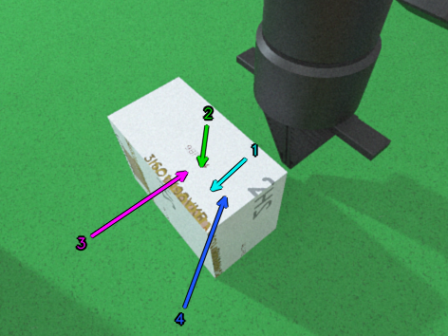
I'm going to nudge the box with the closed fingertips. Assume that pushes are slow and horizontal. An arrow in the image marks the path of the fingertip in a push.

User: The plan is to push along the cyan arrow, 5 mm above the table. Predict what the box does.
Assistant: It slides along with almost no turn.
